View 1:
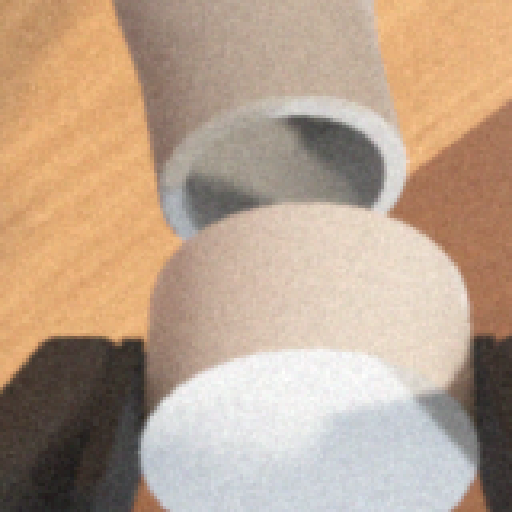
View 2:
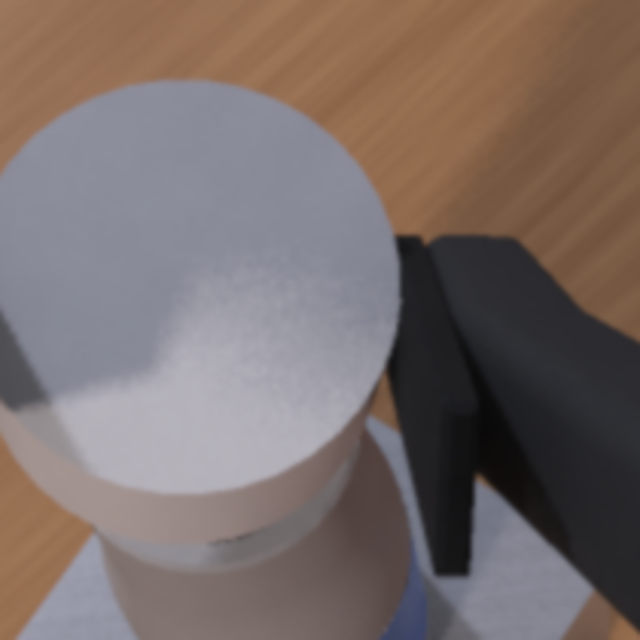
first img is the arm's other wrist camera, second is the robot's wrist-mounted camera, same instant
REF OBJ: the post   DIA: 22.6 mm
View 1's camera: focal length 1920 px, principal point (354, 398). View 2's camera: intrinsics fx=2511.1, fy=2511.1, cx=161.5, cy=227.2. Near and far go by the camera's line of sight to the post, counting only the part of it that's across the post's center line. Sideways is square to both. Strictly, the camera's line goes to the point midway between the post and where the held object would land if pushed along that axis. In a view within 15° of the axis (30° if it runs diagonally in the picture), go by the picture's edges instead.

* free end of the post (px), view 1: (284, 187)
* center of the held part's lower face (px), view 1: (309, 313)
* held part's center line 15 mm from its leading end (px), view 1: (309, 451)
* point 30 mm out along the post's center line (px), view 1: (342, 467)
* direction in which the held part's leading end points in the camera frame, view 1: [-0.02, -0.77, 0.63]
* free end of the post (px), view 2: (207, 422)
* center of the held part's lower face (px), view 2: (181, 350)
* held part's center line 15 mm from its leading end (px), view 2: (183, 285)
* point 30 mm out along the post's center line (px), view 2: (142, 264)
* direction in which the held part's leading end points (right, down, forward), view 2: [0.00, 0.32, 0.95]
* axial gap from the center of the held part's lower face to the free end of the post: 13.9 mm
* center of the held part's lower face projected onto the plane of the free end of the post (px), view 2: (208, 418)
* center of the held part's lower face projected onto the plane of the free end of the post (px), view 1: (283, 190)
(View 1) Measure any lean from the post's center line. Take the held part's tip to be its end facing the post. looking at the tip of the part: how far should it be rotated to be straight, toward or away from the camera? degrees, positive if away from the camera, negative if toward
-6°
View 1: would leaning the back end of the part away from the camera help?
yes
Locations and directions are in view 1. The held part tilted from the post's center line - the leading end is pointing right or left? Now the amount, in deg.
right, 8 degrees
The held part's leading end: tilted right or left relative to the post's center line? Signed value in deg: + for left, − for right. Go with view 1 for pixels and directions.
-8
